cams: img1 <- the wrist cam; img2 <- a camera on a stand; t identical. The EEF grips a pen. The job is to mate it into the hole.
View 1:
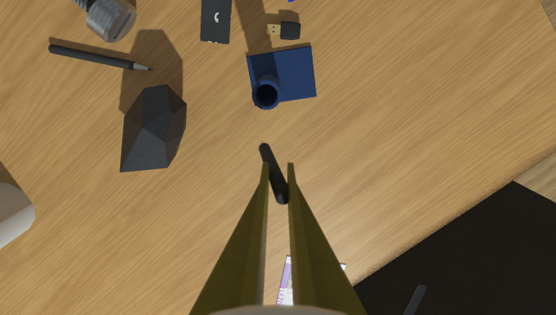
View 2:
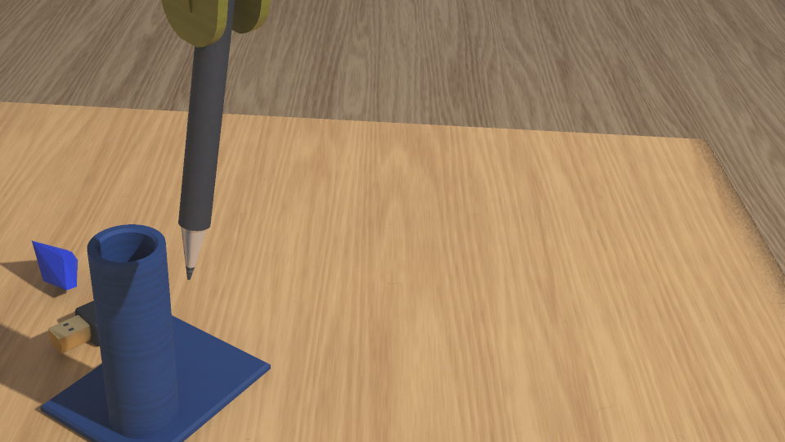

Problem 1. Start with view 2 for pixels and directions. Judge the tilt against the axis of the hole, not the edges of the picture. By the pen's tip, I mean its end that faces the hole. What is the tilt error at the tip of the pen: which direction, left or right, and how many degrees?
Left, 8°
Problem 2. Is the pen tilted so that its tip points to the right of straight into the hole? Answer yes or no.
no
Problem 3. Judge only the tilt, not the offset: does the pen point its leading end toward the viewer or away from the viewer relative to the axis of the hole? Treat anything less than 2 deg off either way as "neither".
toward
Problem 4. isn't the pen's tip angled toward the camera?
yes
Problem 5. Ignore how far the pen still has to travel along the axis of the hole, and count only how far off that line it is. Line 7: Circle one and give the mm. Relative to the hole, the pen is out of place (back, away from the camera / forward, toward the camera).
Forward, toward the camera, 29.9 mm
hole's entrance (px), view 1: [266, 95]
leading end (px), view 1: [261, 141]
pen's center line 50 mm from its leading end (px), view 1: [271, 165]
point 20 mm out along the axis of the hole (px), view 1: [265, 98]
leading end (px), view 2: [188, 279]
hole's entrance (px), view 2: [126, 244]
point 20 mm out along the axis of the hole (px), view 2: [120, 184]
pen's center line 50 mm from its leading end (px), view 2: [206, 100]
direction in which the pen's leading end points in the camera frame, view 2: [-0.18, 0.89, 0.43]
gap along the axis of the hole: 7.0 mm
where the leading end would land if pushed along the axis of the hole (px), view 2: [190, 300]
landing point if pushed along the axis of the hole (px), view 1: [262, 139]
